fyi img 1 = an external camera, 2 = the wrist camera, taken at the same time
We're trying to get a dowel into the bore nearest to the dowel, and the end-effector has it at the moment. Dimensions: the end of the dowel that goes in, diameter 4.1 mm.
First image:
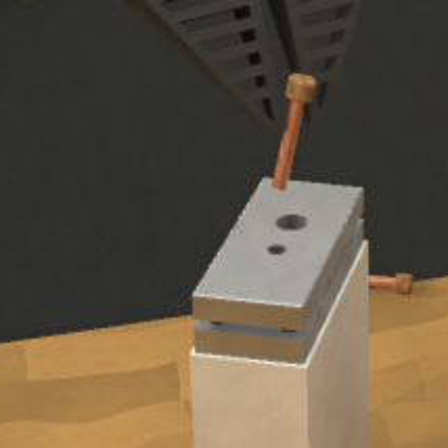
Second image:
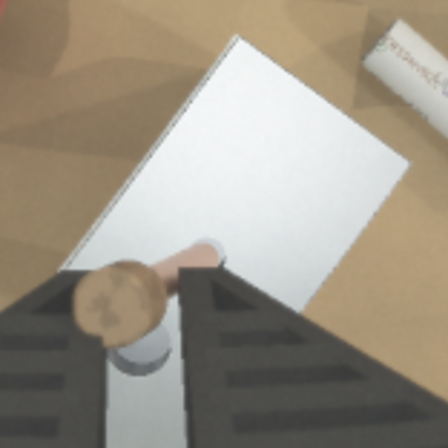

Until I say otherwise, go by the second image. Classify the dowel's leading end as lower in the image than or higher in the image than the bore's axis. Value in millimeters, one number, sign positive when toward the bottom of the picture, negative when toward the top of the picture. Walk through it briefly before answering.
Tip at x=202, y=259, bore at x=206, y=256
Gap along the axis ≈ 21.3 mm
Pushed straight in, it lands at x=205, y=237
Its miss has a component of 19.5 px toward the top of the picture
Scale that way ≈ 6.98 px/mm
Offset = 19.5 / 6.98 = 2.8 mm
Answer: -2.8
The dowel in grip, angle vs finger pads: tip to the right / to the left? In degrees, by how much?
Right, 18°
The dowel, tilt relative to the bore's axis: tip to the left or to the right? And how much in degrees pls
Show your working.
Tip at x=202, y=259
30 mm back along its center line: x=118, y=304
If it were straight, that would be at x=196, y=306
The difference has a component of 78.6 px to the left
At about 11.08 px/mm, that's 78.6 / 11.08 = 7.1 mm
Its back end leans asin(7.1 / 30) = 14° that way, so its tip points to the right
Answer: Right, 14°
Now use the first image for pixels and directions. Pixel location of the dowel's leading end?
x=279, y=186
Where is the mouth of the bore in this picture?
x=276, y=249
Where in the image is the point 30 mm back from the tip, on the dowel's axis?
x=301, y=86
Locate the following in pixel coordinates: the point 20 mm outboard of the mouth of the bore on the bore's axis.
x=275, y=186
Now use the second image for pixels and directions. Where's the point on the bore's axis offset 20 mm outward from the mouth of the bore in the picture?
x=203, y=280
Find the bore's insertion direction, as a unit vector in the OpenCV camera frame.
[0.08, 0.11, 0.99]
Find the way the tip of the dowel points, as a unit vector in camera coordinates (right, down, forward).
[0.32, 0.10, 0.94]
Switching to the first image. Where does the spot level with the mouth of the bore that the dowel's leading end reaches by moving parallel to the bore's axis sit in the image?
x=280, y=254
